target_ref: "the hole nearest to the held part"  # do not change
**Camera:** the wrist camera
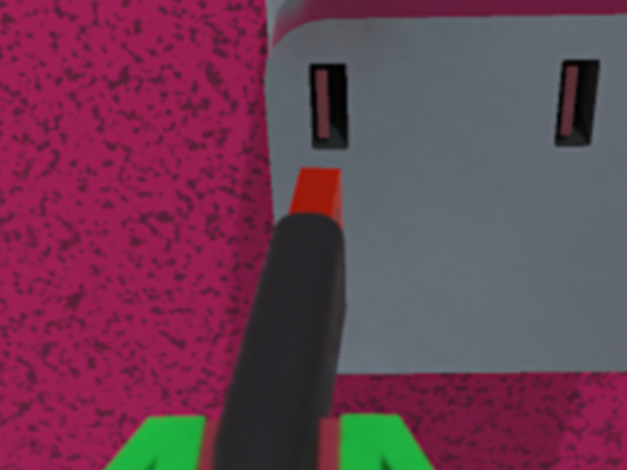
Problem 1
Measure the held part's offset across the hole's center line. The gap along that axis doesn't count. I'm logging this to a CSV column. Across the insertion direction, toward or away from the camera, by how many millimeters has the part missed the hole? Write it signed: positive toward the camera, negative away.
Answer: 2

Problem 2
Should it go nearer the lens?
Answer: No

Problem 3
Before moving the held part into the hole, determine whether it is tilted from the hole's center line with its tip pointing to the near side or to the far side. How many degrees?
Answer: Far side, 4°

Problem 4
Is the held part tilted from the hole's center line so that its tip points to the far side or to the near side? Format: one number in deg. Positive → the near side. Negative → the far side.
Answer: -4

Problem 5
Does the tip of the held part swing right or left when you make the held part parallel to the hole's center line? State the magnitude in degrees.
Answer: Left, 4°

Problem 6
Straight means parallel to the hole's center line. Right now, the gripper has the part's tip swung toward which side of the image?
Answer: Right

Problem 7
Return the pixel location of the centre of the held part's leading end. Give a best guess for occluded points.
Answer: [322, 216]

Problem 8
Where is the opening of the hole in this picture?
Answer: [329, 107]

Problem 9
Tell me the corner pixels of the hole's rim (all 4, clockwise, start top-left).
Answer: [308, 63], [347, 62], [349, 149], [312, 150]

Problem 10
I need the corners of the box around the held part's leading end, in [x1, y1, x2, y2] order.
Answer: [299, 166, 343, 264]

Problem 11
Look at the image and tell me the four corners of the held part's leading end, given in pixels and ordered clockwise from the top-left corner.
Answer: [299, 166], [341, 166], [343, 264], [304, 263]

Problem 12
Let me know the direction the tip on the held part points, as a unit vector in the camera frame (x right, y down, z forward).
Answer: [0.08, -0.56, 0.82]

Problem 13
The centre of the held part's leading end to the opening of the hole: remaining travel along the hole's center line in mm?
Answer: 30 mm

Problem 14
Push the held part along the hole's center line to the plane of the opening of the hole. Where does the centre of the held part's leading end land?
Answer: [329, 93]
